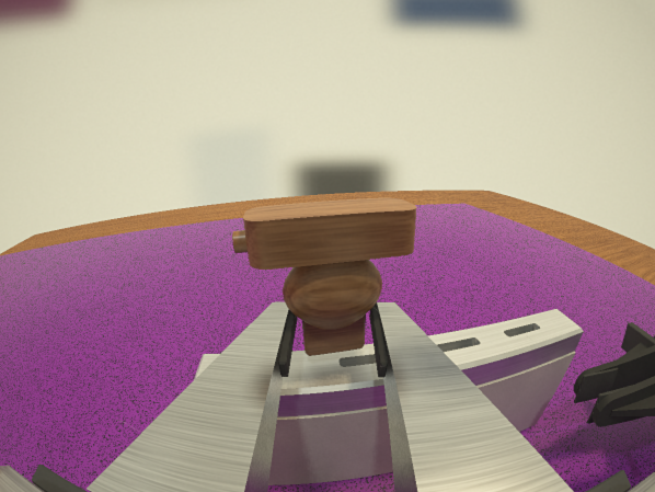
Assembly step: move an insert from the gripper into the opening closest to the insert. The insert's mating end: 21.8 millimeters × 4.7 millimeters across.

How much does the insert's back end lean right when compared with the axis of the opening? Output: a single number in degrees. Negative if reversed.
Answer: 0
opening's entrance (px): [368, 359]
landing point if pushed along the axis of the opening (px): [334, 359]
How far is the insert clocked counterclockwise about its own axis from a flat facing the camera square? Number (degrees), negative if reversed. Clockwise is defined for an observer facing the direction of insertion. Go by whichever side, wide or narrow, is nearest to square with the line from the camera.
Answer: 11
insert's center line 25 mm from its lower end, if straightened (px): [333, 288]
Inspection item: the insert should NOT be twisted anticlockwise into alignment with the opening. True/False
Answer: True
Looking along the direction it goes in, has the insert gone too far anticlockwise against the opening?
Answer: Yes
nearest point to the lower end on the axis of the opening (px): [369, 348]
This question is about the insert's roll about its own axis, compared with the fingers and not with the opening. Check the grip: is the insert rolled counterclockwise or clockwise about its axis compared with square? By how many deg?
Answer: 11 degrees counterclockwise
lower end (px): [334, 348]
